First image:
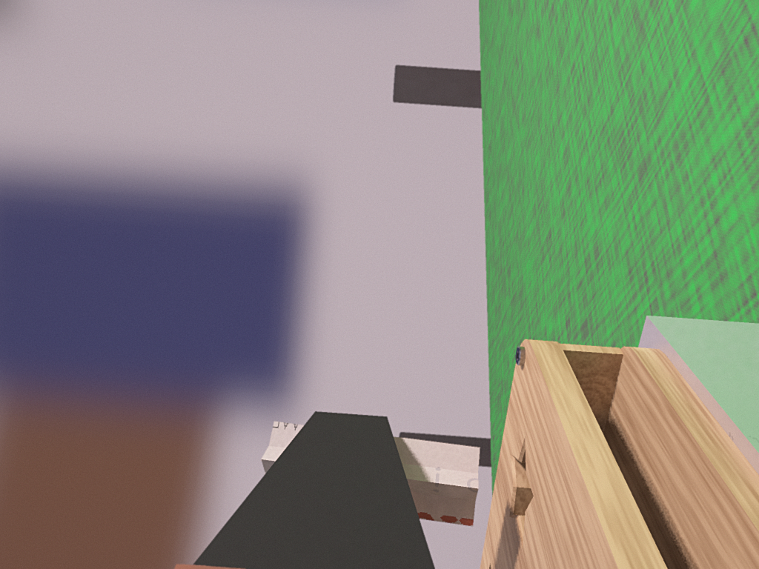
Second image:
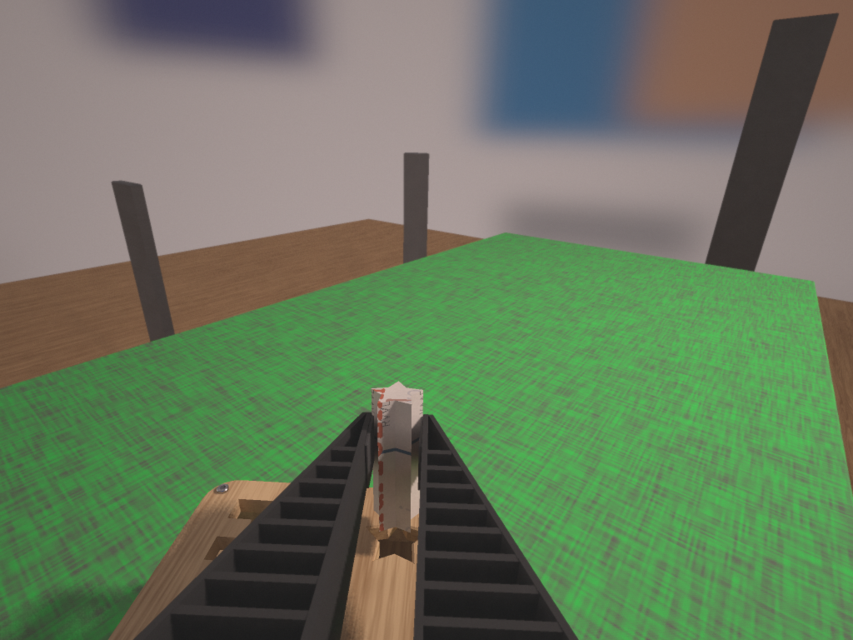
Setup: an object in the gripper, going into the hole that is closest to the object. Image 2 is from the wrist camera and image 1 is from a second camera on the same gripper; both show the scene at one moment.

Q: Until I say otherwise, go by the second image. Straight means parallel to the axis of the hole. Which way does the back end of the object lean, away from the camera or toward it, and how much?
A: Away from the camera, 6 degrees.
